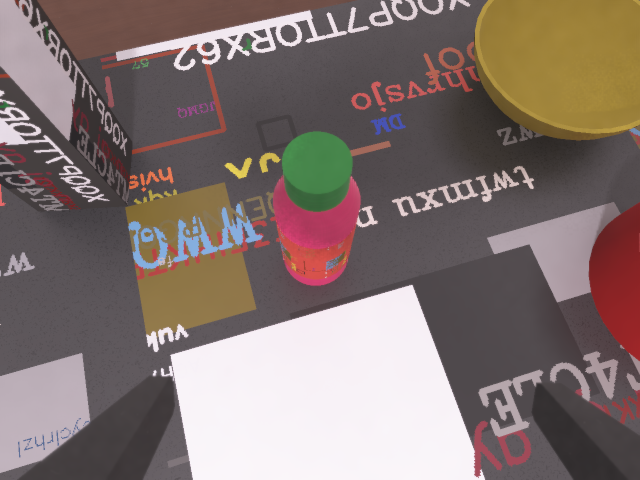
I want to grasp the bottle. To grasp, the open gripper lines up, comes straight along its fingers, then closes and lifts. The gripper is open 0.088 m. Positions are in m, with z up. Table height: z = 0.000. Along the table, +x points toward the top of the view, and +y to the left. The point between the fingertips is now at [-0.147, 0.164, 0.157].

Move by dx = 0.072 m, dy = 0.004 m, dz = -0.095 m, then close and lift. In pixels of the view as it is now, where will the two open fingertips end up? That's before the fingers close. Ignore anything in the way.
[236, 244] and [415, 248]

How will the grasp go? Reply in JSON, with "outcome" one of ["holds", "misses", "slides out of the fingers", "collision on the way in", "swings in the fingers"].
{"outcome": "slides out of the fingers"}
